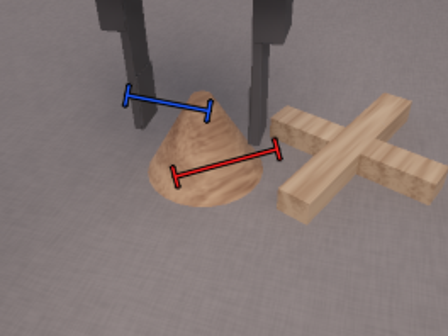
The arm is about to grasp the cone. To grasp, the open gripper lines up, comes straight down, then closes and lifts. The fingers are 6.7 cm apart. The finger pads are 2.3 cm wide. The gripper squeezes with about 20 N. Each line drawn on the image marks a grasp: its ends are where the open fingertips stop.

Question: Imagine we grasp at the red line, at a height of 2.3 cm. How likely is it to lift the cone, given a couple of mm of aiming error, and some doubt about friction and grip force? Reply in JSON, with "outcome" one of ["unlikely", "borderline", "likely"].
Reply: {"outcome": "unlikely"}
